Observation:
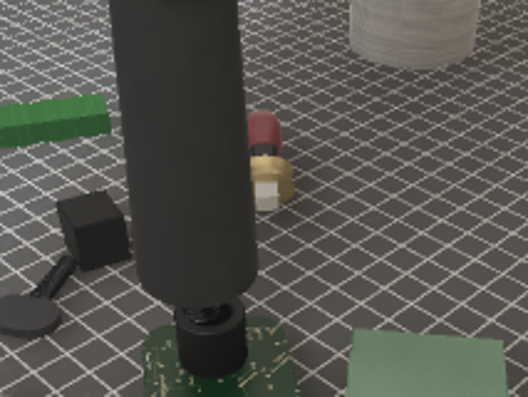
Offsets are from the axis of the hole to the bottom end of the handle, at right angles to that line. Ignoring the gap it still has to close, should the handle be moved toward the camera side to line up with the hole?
No

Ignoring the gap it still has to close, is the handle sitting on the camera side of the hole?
Yes

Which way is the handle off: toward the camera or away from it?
Toward the camera, 5.7 mm.

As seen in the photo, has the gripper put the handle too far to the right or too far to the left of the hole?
It has put it too far to the left.

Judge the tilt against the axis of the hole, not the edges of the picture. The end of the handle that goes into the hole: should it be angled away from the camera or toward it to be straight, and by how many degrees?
Toward the camera, 5.8°

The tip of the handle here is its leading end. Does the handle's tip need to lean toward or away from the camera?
It needs to lean toward the camera.

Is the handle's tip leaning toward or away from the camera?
It's leaning away from the camera.
